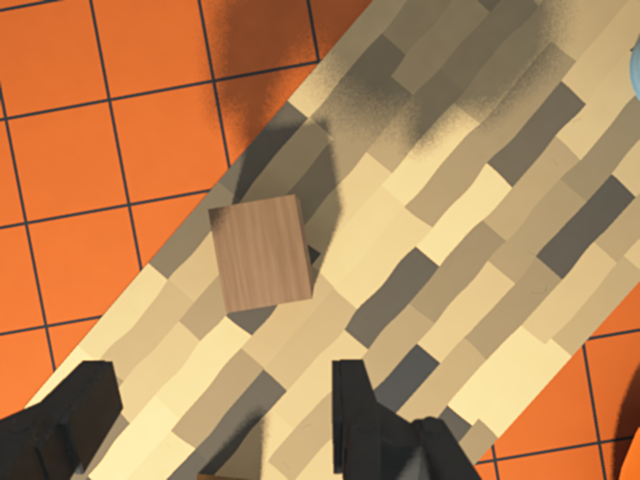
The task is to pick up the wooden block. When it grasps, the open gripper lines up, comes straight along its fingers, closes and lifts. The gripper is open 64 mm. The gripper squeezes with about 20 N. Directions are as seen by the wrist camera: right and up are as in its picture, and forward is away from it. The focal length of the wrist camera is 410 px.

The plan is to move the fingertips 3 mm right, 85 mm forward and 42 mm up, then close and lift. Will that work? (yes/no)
yes
